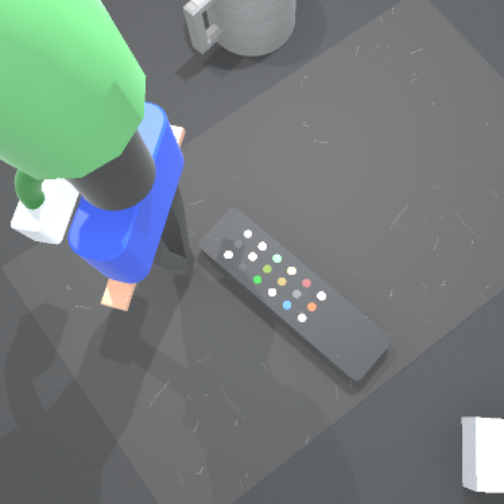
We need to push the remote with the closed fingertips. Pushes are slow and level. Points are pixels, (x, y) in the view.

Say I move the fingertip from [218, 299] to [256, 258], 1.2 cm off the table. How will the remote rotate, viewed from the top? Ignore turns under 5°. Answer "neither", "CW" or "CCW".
CW
